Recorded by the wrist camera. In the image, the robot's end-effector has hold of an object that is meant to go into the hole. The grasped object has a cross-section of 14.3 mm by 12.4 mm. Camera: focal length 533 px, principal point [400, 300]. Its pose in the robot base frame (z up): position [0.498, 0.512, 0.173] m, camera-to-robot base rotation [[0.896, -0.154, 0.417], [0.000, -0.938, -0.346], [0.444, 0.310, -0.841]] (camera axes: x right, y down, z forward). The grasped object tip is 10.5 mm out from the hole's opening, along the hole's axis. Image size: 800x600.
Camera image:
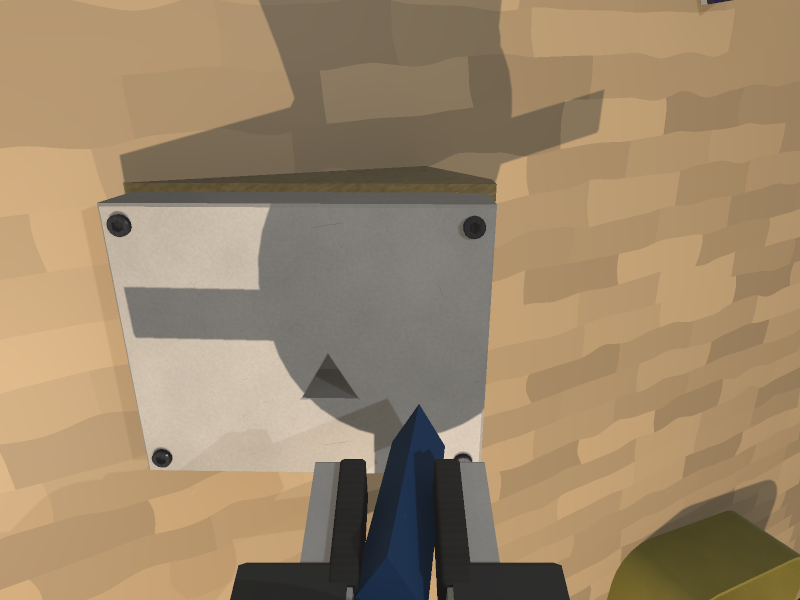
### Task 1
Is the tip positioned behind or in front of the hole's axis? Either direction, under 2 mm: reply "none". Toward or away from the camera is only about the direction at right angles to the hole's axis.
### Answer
Behind

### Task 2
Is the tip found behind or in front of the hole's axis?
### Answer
Behind

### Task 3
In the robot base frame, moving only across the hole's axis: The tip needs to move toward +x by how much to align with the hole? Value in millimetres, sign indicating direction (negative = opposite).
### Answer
-22

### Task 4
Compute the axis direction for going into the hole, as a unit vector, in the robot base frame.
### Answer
[0.47, 0.00, -0.88]

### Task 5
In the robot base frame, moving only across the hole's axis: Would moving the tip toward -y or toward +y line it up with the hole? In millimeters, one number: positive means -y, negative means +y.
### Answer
-8

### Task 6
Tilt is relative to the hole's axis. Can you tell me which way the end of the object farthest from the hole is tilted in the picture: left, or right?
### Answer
Left

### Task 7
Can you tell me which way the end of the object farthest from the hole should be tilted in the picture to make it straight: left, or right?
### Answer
Right

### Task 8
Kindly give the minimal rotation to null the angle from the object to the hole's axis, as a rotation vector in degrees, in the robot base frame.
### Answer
[0, 7, 0]

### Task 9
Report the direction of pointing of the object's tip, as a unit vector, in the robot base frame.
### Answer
[0.57, 0.00, -0.82]
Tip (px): [418, 430]
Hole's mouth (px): [329, 384]
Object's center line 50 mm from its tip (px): [388, 587]
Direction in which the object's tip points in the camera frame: [0.14, -0.34, 0.93]
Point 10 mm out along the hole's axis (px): [323, 403]
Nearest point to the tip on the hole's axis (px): [323, 404]
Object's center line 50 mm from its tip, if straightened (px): [420, 590]
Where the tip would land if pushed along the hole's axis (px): [418, 409]
